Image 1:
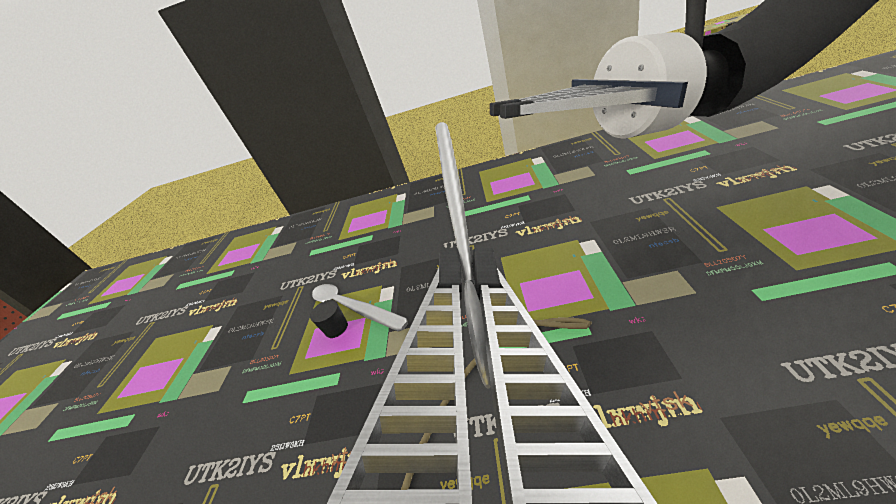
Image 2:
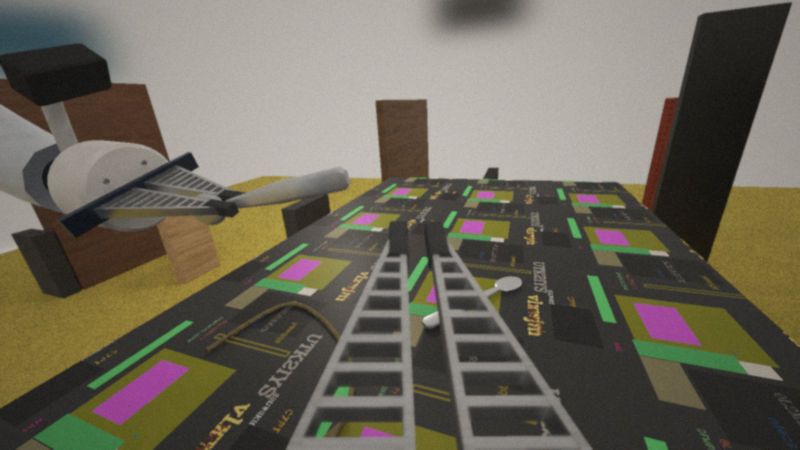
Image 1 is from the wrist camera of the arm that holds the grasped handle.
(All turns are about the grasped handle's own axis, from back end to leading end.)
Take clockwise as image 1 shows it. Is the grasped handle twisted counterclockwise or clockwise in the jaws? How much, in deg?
Counterclockwise, 15.5°

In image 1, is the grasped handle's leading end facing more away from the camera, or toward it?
Away

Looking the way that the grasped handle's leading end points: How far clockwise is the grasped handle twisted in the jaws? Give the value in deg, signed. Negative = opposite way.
-15.5
